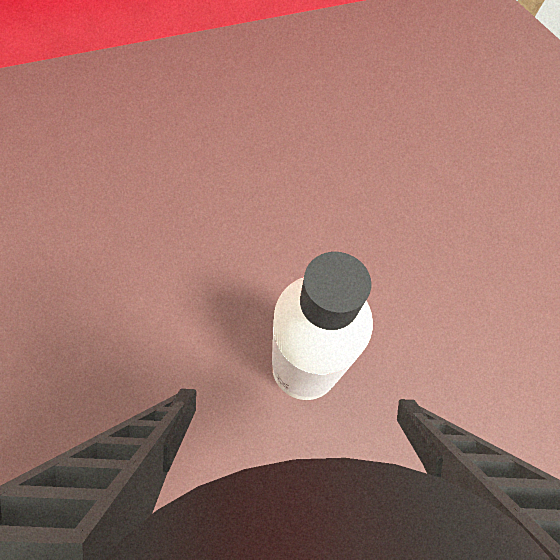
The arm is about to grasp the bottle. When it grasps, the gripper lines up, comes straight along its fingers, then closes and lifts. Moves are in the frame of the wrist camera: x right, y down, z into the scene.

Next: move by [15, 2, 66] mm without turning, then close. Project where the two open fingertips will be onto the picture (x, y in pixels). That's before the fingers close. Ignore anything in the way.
[250, 365] and [387, 372]

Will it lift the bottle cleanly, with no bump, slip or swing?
No.

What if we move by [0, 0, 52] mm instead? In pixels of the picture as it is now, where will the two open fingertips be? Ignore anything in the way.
[219, 367] and [365, 374]

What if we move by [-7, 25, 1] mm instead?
[178, 465] and [378, 474]

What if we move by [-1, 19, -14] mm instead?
[185, 468] and [408, 479]

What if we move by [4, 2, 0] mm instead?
[206, 405] and [407, 415]
